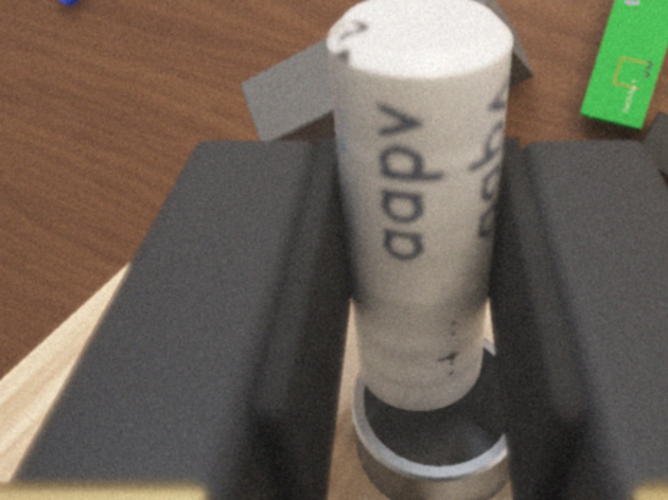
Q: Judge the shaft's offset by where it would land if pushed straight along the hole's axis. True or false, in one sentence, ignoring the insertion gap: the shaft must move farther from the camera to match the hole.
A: False, it must not move farther from the camera.
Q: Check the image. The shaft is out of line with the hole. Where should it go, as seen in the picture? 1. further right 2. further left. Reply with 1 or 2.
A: 1
